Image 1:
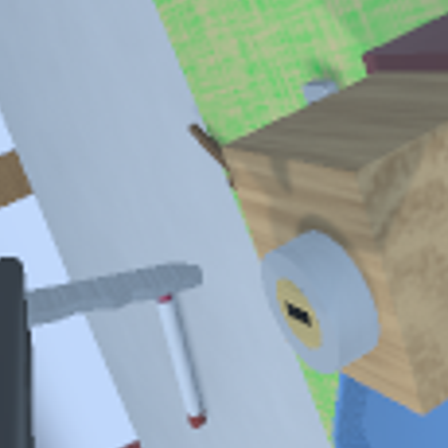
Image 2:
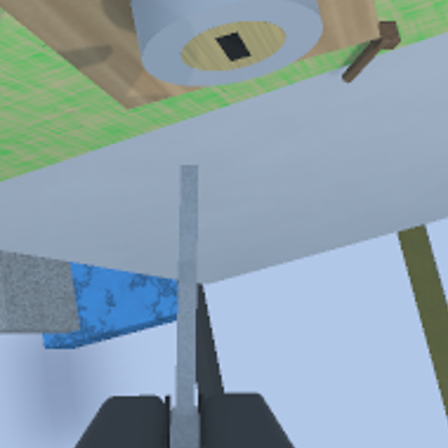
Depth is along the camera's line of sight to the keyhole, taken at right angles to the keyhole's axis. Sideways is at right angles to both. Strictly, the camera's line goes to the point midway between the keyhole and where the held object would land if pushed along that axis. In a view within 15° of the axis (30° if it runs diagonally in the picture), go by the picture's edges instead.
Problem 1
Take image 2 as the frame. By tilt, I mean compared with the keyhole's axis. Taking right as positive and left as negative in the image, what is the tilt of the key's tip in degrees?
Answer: 13°
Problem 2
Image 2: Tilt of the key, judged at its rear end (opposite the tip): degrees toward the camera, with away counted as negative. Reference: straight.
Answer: -6°
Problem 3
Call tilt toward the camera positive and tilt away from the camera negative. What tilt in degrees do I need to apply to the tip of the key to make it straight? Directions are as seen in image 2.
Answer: -6°
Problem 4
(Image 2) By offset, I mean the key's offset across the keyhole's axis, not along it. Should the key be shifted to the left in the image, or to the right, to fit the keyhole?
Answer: It should be shifted to the right.
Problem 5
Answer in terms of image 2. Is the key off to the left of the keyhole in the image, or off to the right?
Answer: It's off to the left.
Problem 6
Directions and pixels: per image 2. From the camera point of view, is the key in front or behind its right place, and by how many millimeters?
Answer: Behind, 10.6 mm
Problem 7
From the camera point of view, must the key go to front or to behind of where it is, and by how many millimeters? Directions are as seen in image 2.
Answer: To front, 10.6 mm
